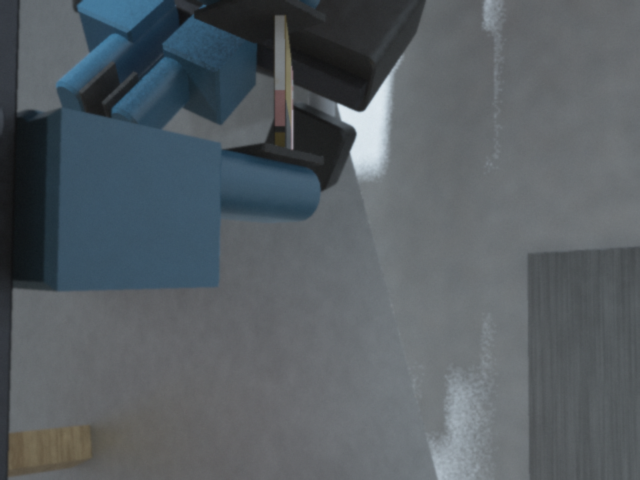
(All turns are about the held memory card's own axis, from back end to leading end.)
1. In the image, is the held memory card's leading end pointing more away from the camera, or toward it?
away
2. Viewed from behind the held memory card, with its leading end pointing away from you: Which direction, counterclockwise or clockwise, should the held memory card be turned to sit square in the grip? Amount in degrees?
clockwise, 1.0°
